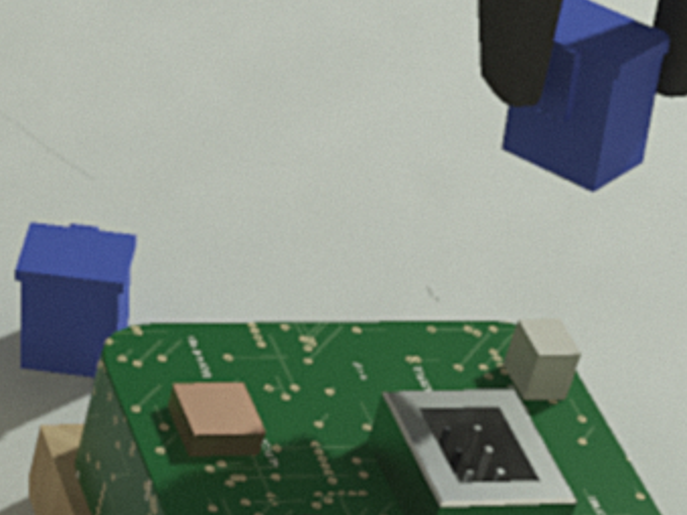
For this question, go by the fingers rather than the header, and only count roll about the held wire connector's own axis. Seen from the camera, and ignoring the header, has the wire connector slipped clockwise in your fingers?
No

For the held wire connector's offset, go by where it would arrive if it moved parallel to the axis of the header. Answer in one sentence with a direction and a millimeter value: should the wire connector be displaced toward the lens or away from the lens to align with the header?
It should be displaced 24.0 mm toward the lens.

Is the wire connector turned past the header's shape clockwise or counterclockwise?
counterclockwise

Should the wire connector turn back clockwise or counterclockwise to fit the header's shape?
clockwise

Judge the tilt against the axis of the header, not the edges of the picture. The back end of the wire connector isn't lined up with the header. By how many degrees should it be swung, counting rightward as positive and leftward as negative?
+8°

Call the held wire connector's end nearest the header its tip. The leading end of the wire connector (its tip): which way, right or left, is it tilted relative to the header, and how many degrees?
Right, 8°

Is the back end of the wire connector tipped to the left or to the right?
left
